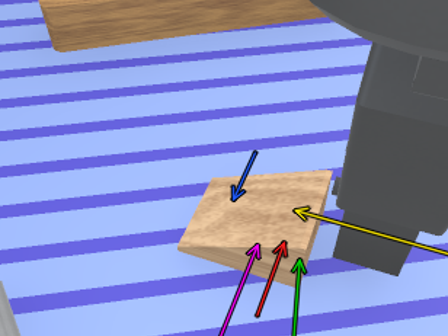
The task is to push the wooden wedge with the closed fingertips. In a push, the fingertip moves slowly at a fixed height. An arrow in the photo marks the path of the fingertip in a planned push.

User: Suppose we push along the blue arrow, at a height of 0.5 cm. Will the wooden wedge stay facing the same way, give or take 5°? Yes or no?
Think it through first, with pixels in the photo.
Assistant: The push goes from [255, 152] to [233, 199].
In the photo, it goes mostly down.
The center of mass is at [268, 222]. Projected to the push's height, it's at [268, 228].
The push's line passes left of the center of mass.
Pushing down, left of the center of mass, turns it counterclockwise.
Answer: No
